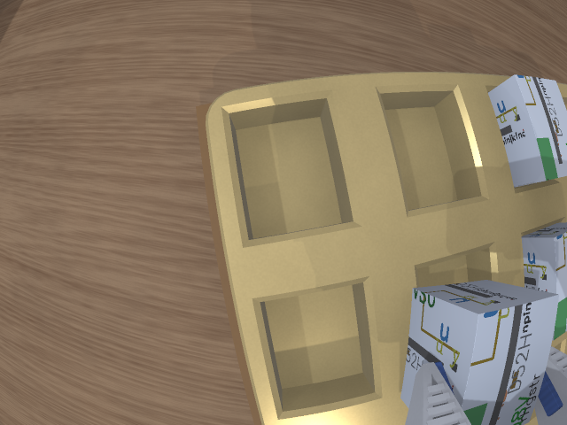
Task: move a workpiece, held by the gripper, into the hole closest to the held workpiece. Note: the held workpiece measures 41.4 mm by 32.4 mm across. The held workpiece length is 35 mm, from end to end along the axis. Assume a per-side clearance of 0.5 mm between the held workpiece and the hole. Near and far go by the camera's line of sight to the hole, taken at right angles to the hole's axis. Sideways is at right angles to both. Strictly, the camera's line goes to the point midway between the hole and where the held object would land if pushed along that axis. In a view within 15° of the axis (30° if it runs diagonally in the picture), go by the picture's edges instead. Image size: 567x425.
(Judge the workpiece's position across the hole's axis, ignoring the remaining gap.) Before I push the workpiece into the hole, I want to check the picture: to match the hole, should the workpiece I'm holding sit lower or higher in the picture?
higher
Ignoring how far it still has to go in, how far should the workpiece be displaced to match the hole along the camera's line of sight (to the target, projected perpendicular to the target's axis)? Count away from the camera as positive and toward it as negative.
+2.4 mm
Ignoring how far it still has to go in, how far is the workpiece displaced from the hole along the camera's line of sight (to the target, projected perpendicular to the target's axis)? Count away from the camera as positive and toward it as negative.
-2.4 mm
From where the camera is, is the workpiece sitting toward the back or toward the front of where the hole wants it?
front
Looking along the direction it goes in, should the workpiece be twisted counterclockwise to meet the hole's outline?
Yes.
